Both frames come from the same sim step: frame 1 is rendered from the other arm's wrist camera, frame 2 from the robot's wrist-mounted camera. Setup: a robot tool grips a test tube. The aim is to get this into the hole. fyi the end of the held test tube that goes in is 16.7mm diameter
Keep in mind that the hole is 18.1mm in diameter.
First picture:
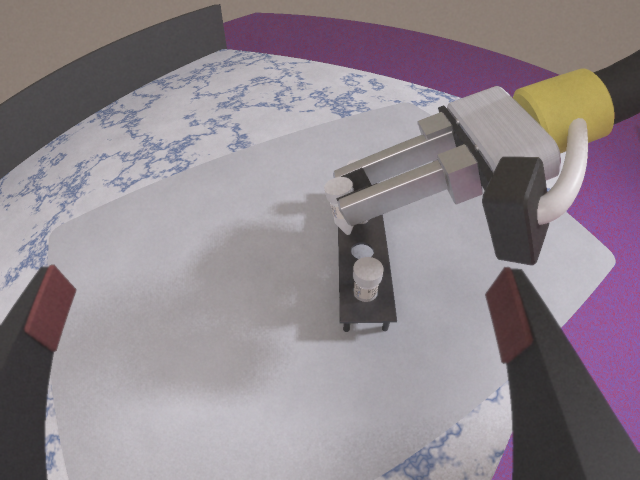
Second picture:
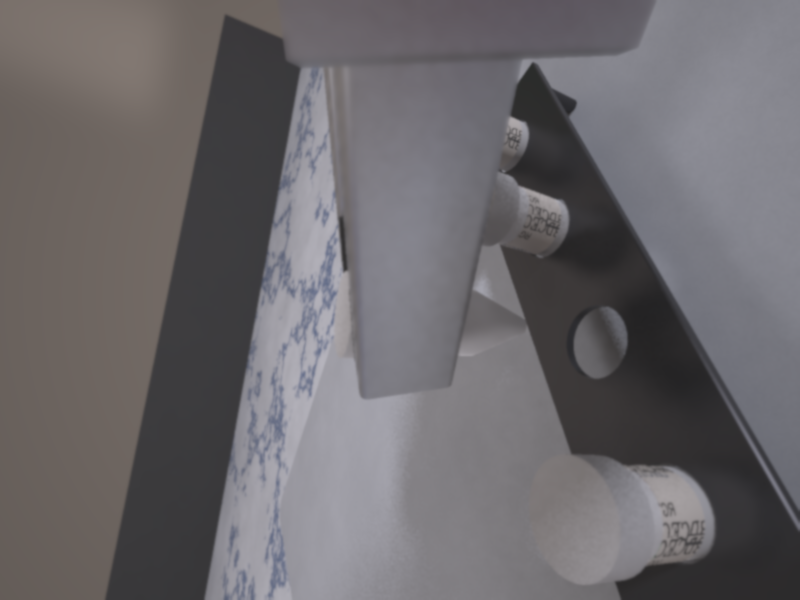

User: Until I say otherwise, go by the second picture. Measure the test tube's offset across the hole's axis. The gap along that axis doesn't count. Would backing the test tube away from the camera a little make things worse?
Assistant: Yes
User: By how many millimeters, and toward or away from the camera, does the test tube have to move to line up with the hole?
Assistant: 15.0 mm toward the camera.
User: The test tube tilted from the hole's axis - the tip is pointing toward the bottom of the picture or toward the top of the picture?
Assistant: up
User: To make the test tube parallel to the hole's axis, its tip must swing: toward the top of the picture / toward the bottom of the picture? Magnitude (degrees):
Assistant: down, 6 deg
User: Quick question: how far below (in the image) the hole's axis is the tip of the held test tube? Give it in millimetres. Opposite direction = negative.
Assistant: -0.3
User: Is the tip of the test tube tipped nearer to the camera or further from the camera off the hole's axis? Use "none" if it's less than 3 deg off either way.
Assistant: nearer
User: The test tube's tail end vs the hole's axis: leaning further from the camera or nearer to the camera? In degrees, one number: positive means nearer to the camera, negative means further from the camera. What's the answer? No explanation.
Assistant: -8
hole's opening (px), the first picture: (362, 250)
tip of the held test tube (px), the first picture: (348, 232)
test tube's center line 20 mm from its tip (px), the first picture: (344, 214)
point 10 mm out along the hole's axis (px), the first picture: (363, 242)
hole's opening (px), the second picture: (594, 341)
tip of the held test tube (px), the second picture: (522, 326)
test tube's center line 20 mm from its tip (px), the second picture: (453, 321)
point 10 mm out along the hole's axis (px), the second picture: (565, 335)
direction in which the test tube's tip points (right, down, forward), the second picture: [0.94, 0.08, 0.32]
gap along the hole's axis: 10.4 mm
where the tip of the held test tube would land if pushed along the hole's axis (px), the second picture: (551, 331)
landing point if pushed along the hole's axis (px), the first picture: (347, 241)
